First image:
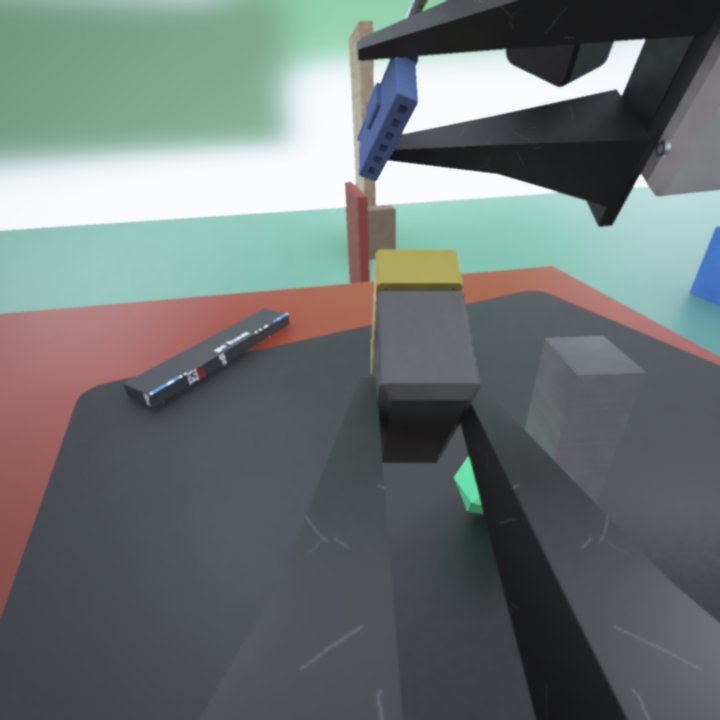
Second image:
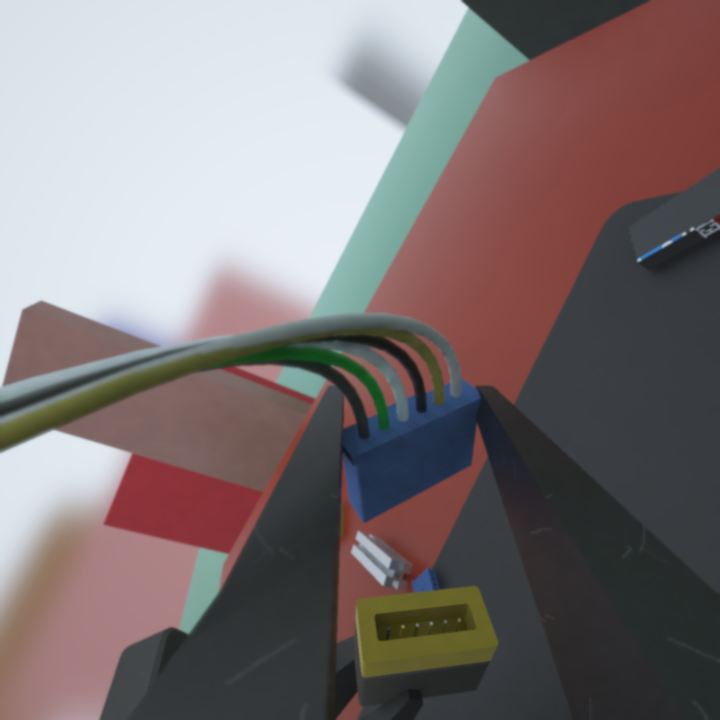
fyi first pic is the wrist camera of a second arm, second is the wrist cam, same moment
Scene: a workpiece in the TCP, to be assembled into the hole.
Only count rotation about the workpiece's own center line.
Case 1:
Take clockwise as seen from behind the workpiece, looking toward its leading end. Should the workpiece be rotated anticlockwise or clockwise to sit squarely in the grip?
clockwise
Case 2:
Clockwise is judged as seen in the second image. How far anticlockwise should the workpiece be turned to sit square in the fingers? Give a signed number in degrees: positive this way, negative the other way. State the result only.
-28
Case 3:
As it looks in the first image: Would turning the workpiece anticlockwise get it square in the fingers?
yes
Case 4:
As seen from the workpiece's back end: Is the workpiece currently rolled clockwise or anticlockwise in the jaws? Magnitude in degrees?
anticlockwise, 28°
